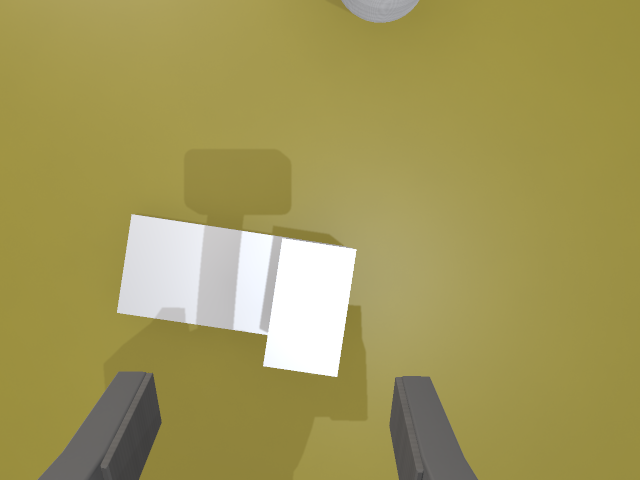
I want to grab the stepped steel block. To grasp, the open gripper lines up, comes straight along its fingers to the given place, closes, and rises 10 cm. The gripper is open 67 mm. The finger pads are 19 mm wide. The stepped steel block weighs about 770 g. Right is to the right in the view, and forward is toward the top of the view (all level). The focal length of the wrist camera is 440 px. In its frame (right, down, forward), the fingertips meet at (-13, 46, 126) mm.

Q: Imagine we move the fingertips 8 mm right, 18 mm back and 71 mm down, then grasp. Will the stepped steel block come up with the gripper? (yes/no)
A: no

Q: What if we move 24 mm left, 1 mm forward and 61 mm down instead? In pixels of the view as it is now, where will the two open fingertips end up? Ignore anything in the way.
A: (151, 342) and (309, 345)

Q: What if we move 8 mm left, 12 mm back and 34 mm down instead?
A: (168, 395) and (352, 398)

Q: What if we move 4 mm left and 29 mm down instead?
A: (177, 367) and (366, 370)
